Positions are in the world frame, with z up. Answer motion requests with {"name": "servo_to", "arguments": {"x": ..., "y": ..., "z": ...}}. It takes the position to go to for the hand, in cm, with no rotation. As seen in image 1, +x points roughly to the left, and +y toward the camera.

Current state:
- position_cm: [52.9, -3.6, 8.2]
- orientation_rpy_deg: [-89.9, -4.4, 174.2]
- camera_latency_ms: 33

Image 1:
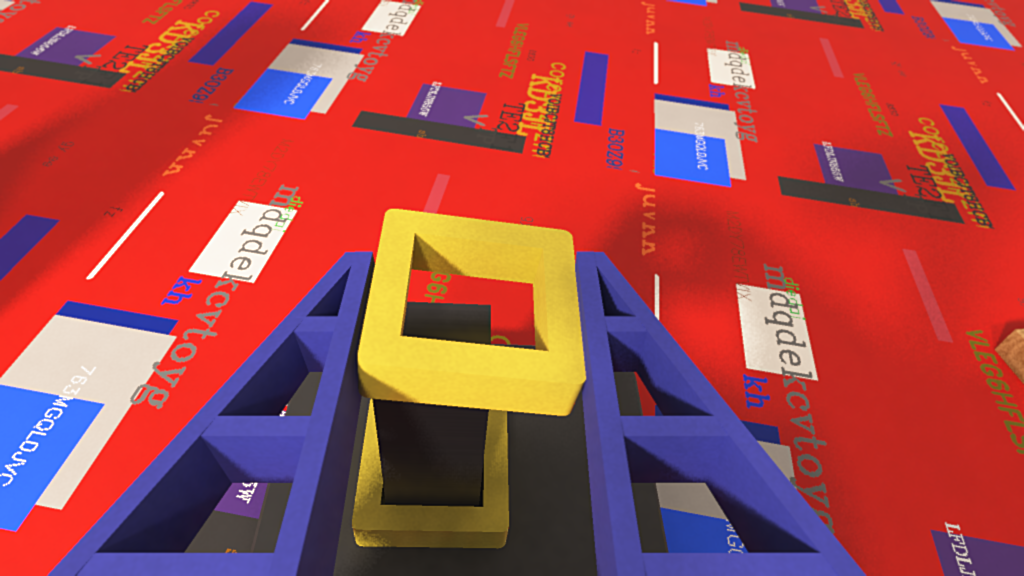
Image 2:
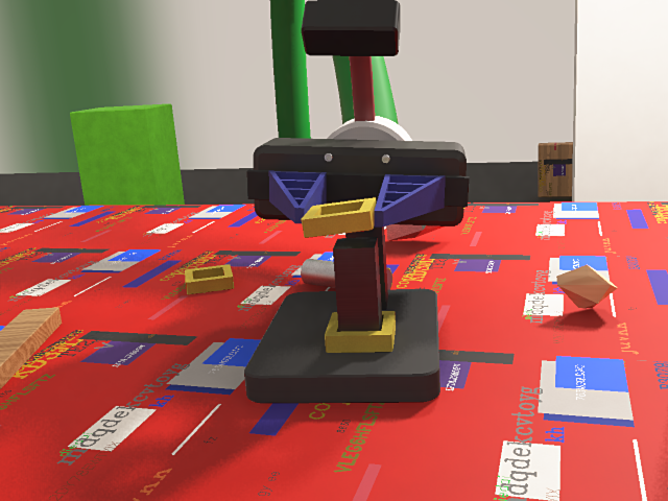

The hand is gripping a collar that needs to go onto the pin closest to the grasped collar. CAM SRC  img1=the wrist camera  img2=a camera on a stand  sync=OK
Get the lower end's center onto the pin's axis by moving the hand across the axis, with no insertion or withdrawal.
{"name": "servo_to", "arguments": {"x": 53.5, "y": -3.8, "z": 8.2}}
